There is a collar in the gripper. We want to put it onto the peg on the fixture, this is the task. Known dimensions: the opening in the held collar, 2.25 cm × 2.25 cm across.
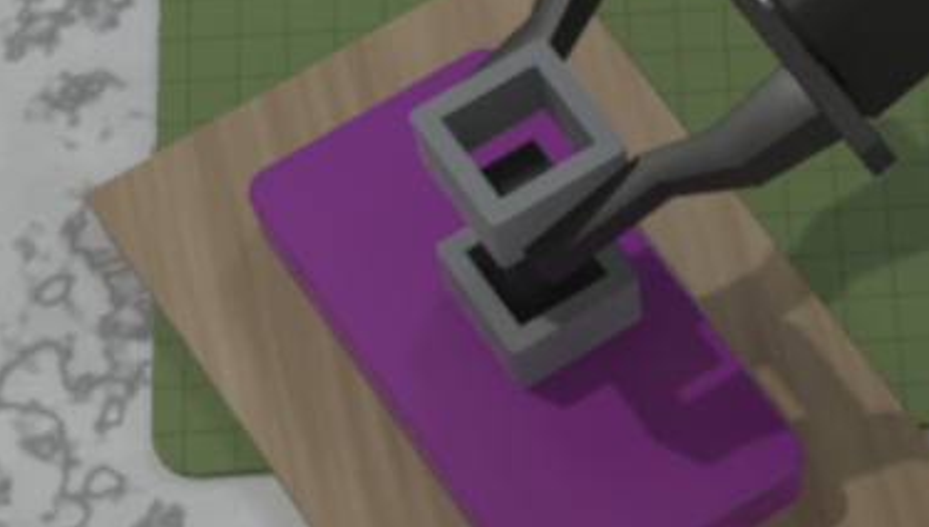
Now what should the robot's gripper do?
It's lined up and straight, so push it straight on.

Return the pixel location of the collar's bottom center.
(527, 175)

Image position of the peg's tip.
(520, 186)

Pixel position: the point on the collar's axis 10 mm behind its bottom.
(521, 149)

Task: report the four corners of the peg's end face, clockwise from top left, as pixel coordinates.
(464, 177), (533, 137), (577, 195), (508, 236)

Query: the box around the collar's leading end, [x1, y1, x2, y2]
[419, 82, 635, 270]

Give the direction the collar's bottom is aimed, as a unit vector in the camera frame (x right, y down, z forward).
[-0.02, 0.39, 0.92]

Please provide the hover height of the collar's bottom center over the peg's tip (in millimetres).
1.7

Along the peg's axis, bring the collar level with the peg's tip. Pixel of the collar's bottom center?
(528, 179)

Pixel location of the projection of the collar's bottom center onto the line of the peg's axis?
(519, 182)

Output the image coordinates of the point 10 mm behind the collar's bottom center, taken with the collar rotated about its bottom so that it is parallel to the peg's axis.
(522, 149)
